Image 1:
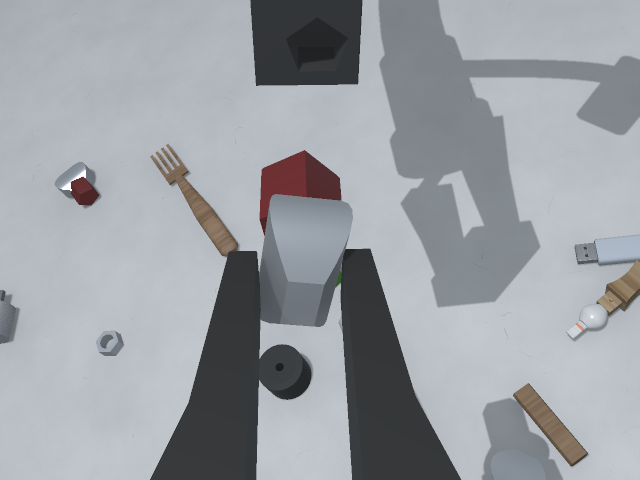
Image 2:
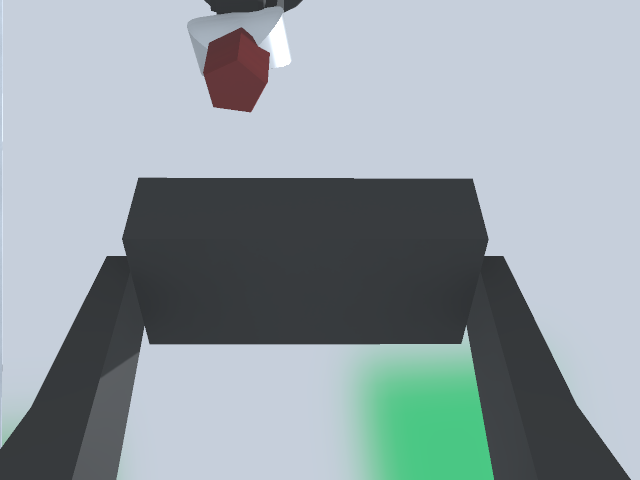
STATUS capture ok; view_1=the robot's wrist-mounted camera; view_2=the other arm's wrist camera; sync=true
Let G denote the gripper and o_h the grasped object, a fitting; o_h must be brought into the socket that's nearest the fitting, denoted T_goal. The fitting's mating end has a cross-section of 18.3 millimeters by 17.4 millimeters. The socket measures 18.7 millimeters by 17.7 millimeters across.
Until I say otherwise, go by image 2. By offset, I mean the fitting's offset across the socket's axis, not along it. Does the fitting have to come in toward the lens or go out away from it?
in
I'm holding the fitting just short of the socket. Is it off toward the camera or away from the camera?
It's off away from the camera.
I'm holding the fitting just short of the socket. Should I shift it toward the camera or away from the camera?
I should shift it toward the camera.
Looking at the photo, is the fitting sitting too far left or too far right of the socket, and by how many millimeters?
Too far right, 1.4 mm
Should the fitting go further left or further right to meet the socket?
left
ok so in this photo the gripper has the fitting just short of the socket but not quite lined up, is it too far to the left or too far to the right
too far to the right
